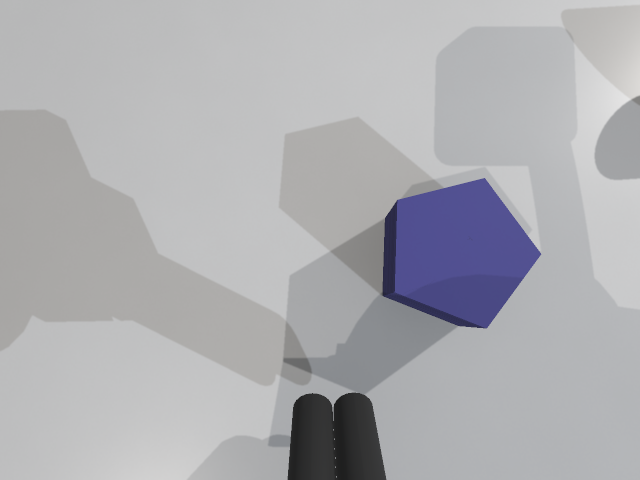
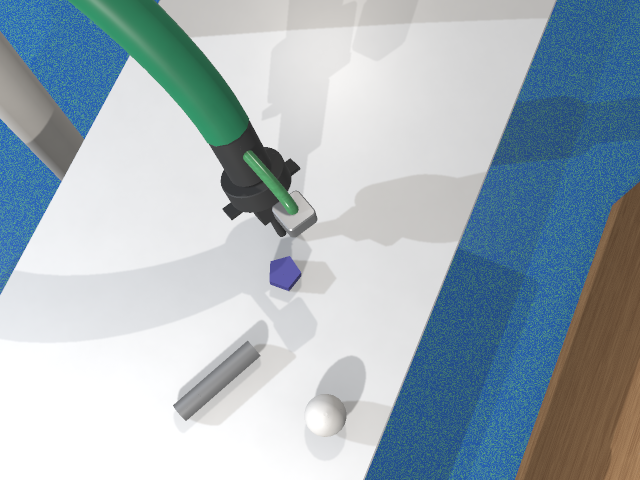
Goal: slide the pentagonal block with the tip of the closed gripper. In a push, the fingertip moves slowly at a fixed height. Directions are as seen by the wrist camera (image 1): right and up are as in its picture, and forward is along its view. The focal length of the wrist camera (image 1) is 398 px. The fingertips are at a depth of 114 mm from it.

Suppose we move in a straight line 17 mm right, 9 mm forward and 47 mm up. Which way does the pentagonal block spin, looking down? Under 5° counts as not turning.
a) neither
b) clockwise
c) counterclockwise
b

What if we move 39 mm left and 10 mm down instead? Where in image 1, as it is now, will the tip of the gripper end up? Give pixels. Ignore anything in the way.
[195, 445]

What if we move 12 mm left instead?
[289, 412]

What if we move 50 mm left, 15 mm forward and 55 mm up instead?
[175, 222]
